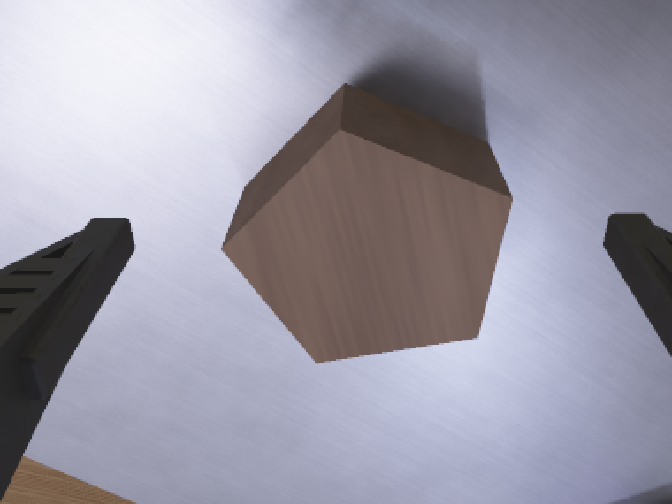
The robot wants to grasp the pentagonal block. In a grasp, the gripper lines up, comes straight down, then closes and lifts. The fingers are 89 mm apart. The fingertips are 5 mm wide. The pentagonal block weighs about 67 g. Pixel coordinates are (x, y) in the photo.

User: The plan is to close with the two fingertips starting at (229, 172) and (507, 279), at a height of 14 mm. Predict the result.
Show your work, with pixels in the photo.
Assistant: Way in: clear.
The fingers overlap it by 15 mm from their tips.
Width at the pads: 69 mm
Once gripped, the pads press on it about 20° from head-on.
Weight: about 67 g
Center of mass: (373, 227), 0 mm horizontally from the middle of where it's gripped
The pads can hold that.
Answer: It's held firmly, and lifts cleanly.
